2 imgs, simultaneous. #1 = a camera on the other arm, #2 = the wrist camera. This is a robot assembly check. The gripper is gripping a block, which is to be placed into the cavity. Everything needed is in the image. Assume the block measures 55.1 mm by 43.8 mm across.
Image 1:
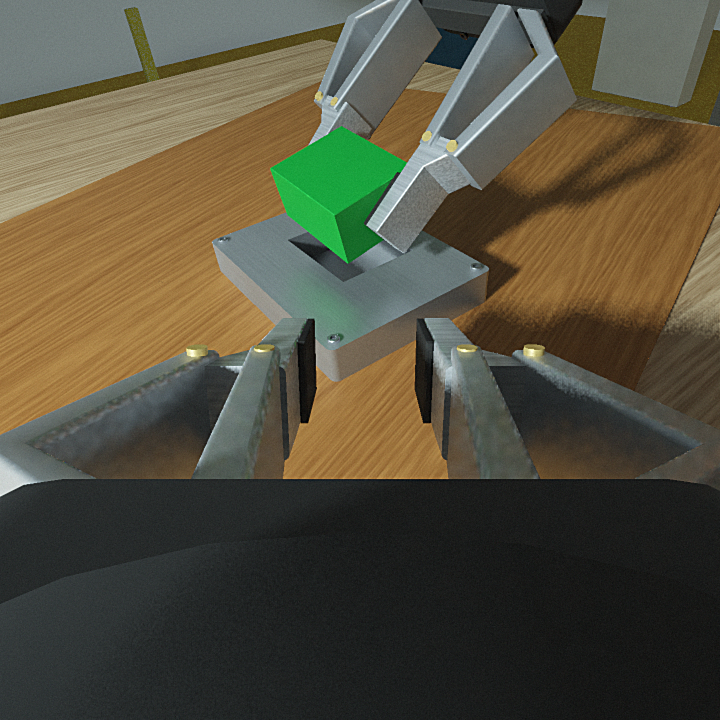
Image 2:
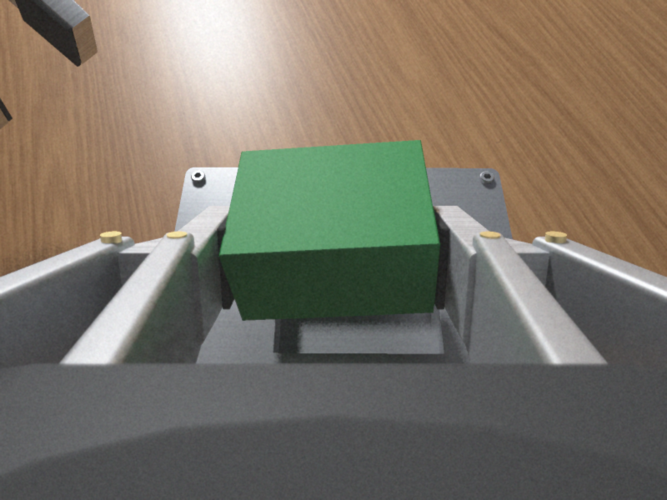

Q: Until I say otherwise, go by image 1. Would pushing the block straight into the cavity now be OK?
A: No. Tilt the block's upper end 7° to the right and 10° further from the camera, pivoting on its bottom. Shift the block 2.8 mm to the left and 6.6 mm further from the camera. Then guide it straight in.
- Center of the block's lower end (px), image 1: [350, 216]
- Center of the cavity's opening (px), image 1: [348, 244]
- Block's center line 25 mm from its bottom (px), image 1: [339, 173]
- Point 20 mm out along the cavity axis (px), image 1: [344, 210]
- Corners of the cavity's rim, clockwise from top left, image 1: [287, 240], [352, 213], [413, 250], [343, 282]
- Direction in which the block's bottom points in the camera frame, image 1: [0.19, 0.58, 0.79]
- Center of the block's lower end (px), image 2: [337, 260]
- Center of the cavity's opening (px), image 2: [357, 292]
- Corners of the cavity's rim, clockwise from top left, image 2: [280, 237], [431, 238], [444, 353], [273, 353]
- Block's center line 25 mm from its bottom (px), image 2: [330, 201]
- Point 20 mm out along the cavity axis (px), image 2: [359, 263]
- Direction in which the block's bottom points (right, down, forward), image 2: [0.08, 0.68, 0.73]
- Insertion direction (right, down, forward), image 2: [0.00, 0.52, 0.86]
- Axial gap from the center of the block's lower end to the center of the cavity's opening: 19.9 mm
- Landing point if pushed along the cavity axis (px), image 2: [336, 289]
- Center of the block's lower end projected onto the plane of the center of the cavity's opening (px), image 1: [354, 250]
